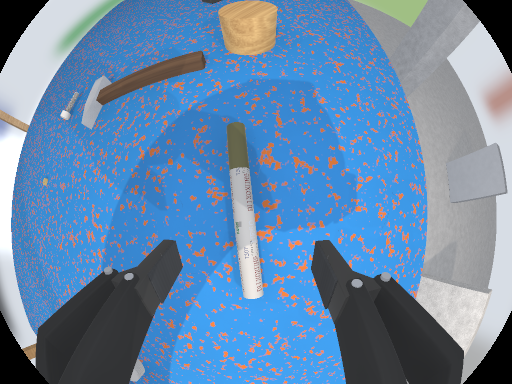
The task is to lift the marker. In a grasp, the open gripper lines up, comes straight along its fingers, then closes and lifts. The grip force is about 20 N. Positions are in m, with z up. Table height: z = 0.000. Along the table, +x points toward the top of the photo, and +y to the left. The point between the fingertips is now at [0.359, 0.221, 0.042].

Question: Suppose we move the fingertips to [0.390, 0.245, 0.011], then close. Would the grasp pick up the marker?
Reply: Yes.

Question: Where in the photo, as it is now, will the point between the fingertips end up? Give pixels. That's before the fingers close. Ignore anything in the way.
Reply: [215, 208]

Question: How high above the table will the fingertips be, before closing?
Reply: 0.011 m

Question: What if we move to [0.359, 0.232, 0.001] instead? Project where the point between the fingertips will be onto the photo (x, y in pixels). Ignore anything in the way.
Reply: [234, 246]

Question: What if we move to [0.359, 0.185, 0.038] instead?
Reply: [303, 255]

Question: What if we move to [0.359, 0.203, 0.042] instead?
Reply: [273, 258]

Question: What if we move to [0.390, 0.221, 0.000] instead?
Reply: [249, 208]

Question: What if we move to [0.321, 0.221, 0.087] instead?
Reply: [235, 364]

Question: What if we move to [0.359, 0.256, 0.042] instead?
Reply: [186, 254]
